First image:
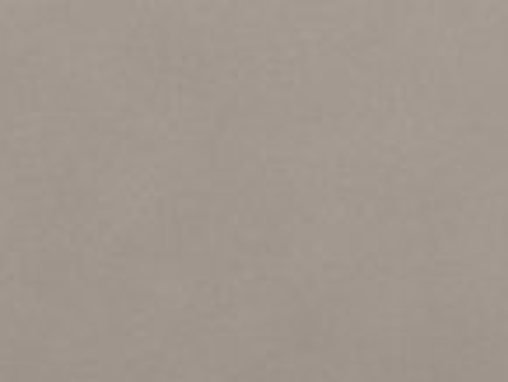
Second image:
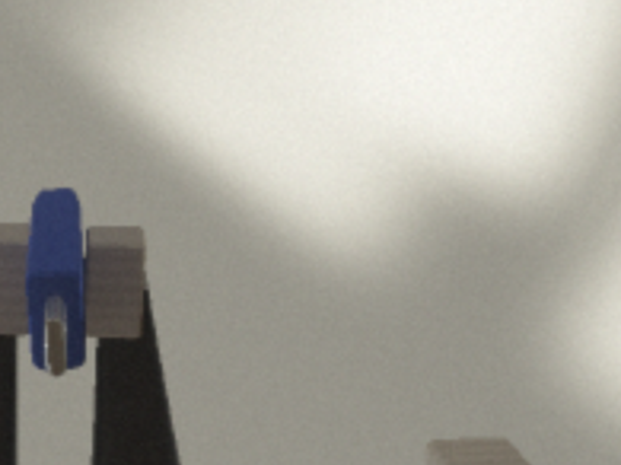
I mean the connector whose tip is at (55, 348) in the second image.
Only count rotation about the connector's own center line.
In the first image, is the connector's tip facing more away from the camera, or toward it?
away
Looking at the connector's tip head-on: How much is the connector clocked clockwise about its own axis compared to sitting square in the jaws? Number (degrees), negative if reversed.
-5
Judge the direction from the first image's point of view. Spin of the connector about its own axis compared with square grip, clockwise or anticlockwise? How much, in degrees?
clockwise, 5°
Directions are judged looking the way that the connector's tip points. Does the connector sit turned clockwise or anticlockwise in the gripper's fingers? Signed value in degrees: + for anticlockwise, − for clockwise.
-5
